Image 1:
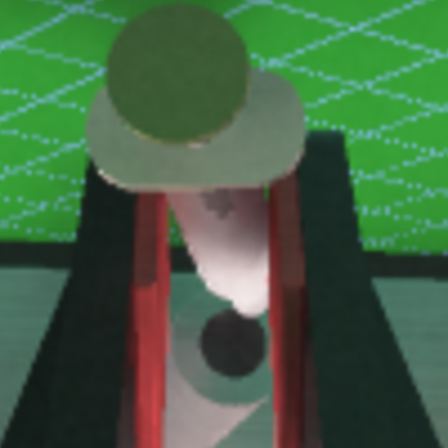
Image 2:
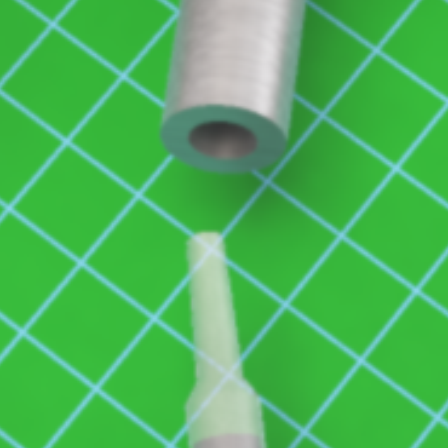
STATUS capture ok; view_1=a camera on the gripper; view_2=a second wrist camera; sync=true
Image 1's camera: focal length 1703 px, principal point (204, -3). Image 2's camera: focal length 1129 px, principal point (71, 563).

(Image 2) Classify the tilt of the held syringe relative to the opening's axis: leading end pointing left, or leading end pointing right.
Left
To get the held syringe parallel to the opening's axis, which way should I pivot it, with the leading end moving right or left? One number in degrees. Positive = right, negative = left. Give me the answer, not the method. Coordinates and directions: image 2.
13
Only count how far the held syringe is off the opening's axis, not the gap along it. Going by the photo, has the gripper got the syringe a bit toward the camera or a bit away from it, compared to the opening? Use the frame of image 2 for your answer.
A bit away from the camera, 3.5 mm.
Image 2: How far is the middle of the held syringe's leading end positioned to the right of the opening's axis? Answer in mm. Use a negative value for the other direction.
-0.5
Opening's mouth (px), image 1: (233, 343)
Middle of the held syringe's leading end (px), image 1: (251, 297)
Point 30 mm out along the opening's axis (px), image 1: (274, 295)
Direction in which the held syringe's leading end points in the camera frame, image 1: [0.09, 0.36, 0.93]
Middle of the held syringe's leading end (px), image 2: (204, 240)
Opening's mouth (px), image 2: (222, 140)
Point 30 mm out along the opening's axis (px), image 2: (191, 356)
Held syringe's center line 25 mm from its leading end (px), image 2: (224, 420)
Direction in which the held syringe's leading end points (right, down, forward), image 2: [-0.08, -0.98, 0.17]
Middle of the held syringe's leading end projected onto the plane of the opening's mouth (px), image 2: (217, 154)
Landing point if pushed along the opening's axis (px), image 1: (235, 317)
